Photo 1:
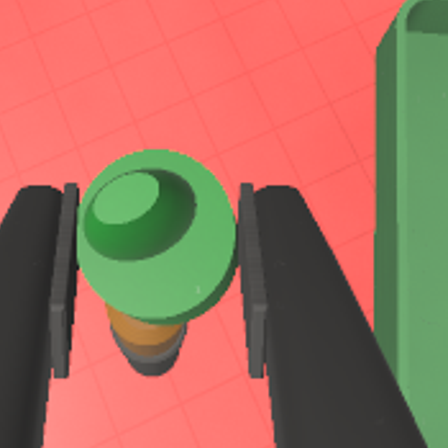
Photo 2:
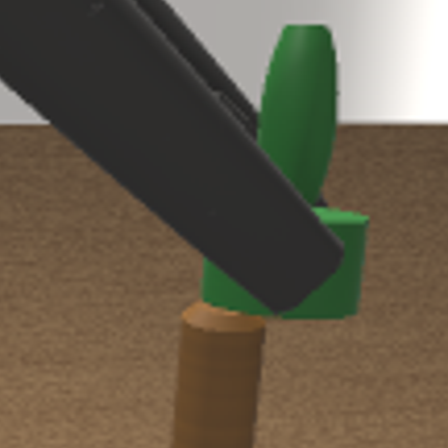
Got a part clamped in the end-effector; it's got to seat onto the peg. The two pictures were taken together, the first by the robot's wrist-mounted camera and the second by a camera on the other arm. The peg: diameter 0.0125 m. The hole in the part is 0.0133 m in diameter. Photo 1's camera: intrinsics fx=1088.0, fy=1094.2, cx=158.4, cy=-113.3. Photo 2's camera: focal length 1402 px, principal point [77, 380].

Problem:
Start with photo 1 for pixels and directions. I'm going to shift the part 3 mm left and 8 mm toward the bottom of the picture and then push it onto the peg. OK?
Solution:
Not yet. Tilt the part's upper end 7° right, pivoting on its leading end. Then make that move, and slide it straight on.

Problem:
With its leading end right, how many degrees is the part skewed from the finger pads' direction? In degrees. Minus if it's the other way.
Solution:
7
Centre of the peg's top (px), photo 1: [146, 299]
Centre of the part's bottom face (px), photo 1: [165, 244]
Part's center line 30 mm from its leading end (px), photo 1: [137, 211]
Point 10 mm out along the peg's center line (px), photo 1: [145, 292]
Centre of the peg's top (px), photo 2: [225, 305]
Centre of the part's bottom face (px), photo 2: [278, 305]
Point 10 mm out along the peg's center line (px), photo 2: [231, 239]
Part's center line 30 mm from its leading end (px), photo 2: [300, 92]
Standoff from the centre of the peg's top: 2 mm
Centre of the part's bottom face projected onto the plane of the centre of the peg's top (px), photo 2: [277, 315]
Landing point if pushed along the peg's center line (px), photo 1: [165, 245]
